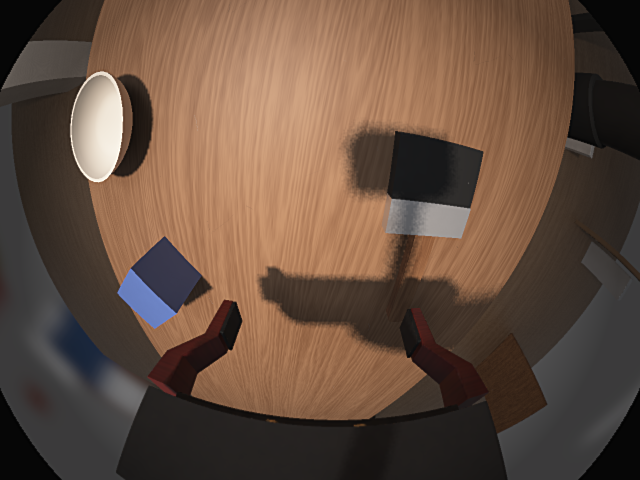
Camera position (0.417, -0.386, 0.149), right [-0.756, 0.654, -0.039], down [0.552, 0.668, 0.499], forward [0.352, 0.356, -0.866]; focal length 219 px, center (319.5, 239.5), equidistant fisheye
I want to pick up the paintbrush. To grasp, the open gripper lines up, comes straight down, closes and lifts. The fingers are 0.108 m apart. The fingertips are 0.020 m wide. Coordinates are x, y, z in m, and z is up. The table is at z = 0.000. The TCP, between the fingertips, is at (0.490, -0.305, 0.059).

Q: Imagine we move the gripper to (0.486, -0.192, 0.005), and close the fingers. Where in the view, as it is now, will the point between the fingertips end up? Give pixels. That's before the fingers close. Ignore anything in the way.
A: (392, 327)

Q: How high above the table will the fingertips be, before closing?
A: 0.005 m

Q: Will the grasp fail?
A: Yes.
